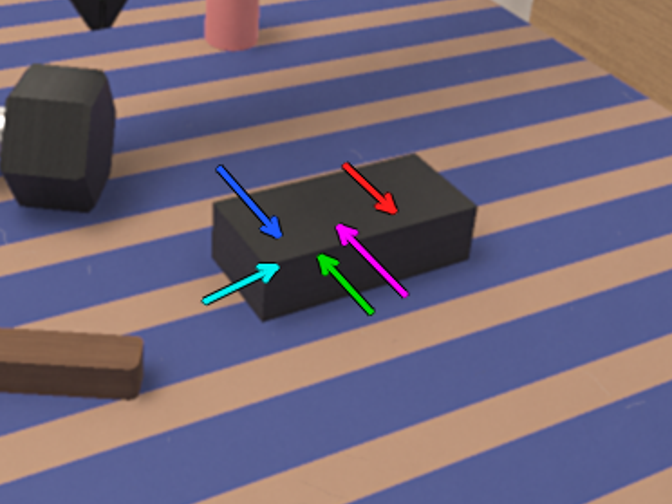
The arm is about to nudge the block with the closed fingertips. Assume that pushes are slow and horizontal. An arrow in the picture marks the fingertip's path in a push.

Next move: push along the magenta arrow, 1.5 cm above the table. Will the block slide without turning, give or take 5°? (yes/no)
yes
